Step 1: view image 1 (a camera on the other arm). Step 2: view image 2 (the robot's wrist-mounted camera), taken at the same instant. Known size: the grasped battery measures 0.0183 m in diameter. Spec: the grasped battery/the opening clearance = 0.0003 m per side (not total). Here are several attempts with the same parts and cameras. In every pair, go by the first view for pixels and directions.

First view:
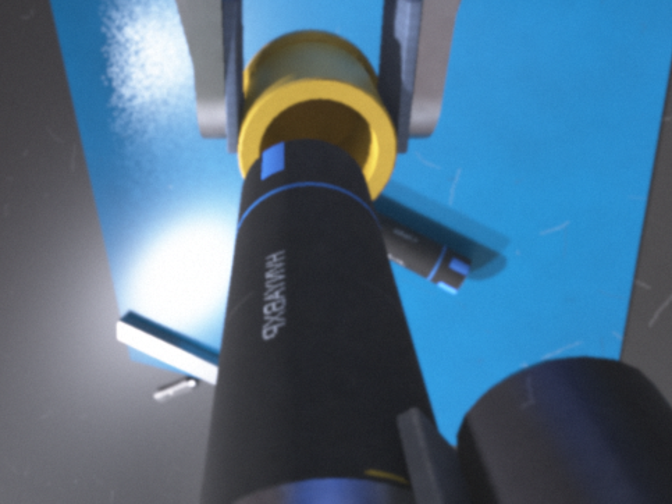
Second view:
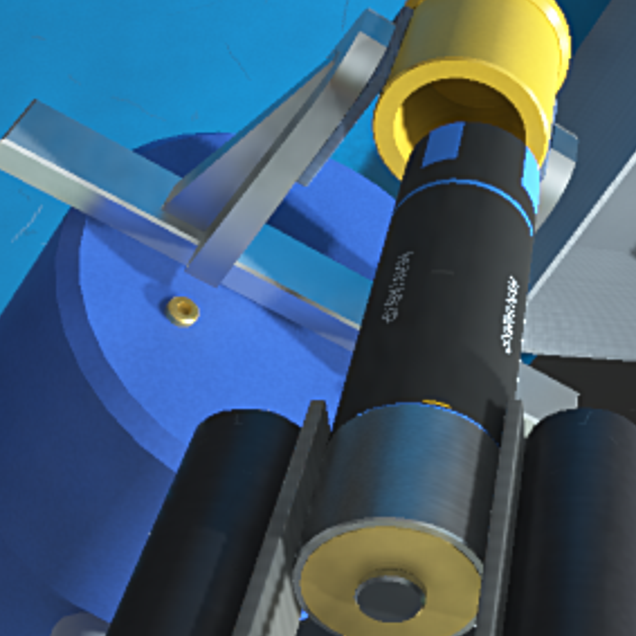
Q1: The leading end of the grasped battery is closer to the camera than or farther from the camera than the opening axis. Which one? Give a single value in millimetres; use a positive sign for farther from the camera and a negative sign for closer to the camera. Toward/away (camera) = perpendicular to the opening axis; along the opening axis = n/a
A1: 1.4
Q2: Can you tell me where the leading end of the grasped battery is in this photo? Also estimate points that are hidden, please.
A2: [304, 196]
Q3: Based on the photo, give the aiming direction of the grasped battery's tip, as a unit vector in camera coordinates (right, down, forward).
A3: [0.01, -0.44, 0.90]
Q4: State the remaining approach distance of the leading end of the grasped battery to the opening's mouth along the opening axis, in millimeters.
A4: 10.4 mm

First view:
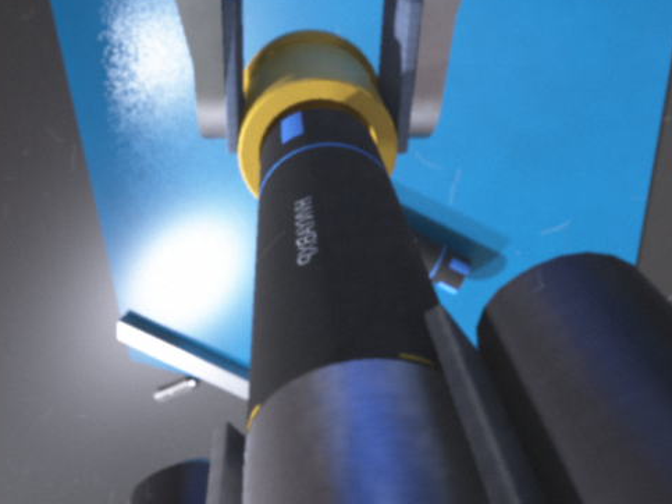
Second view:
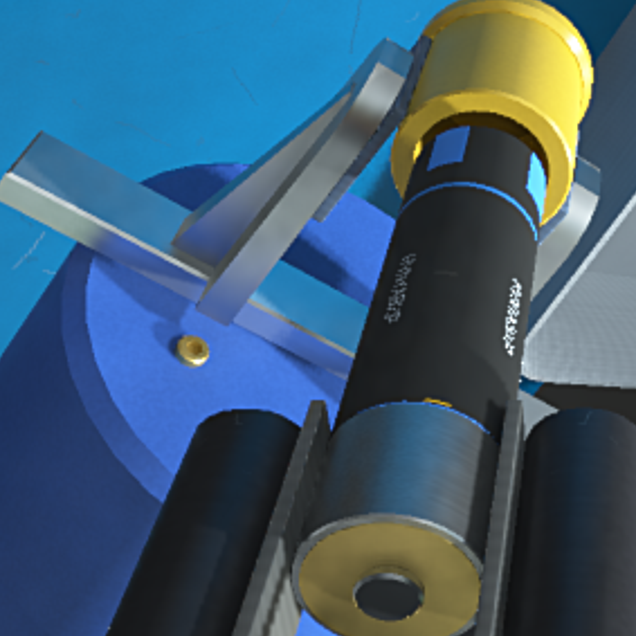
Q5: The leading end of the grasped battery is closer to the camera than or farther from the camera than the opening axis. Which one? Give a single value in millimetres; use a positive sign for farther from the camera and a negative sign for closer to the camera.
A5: 0.0
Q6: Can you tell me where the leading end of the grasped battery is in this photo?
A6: [319, 163]
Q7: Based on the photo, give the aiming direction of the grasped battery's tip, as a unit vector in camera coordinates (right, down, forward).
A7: [0.00, -0.43, 0.90]
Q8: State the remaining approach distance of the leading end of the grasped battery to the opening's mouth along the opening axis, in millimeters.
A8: 3.1 mm

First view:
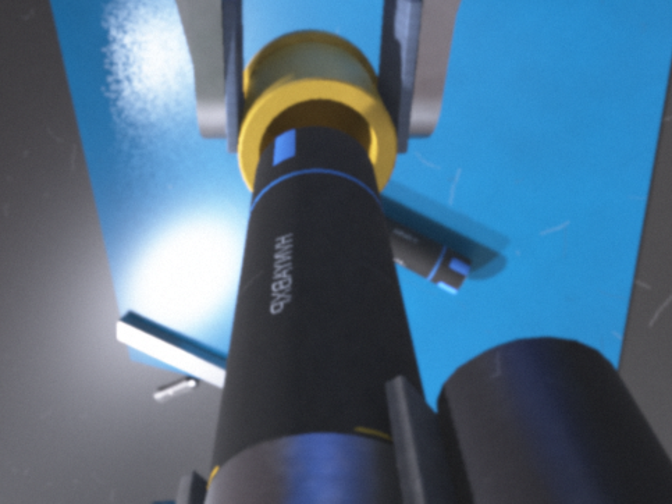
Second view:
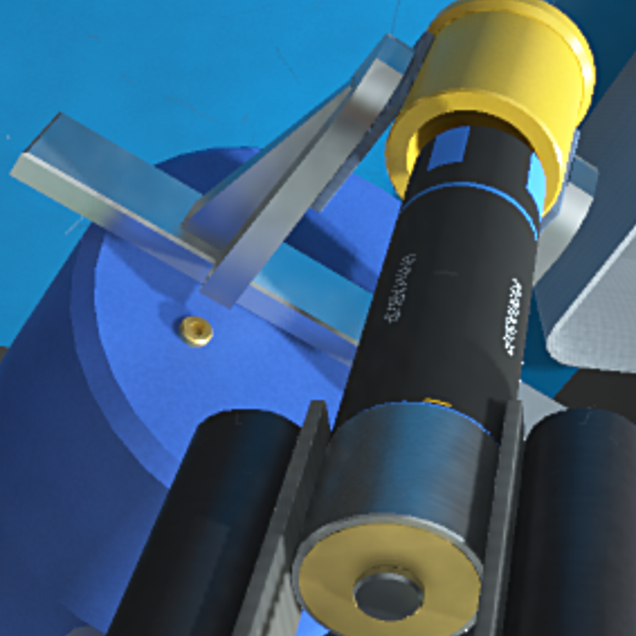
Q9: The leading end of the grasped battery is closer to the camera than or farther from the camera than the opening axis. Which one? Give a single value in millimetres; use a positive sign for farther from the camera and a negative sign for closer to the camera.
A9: 1.7
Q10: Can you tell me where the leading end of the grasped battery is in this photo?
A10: [314, 179]
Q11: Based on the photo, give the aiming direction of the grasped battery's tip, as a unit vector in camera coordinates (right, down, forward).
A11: [0.04, -0.48, 0.88]
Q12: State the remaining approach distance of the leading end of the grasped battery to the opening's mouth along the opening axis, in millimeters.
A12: 4.9 mm
